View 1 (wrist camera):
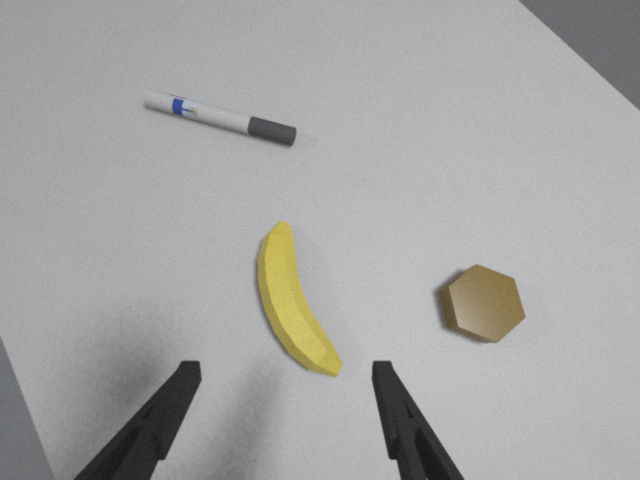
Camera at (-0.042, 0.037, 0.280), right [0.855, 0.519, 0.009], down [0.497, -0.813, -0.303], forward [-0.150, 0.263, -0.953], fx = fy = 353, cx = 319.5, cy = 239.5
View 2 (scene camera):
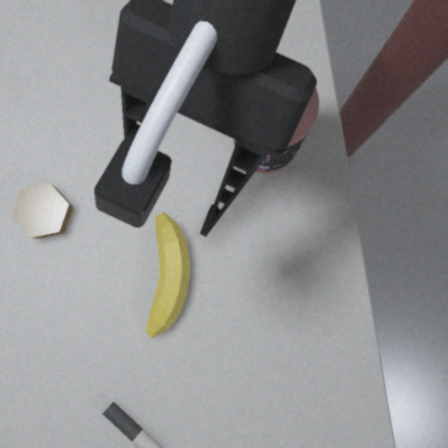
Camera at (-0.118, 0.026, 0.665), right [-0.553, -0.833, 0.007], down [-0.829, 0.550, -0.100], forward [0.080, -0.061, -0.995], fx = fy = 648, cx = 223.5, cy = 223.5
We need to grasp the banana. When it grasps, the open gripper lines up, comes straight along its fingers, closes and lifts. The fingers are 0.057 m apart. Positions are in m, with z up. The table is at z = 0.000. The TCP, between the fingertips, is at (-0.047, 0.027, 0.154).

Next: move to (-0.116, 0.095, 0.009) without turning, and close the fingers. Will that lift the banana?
Yes.
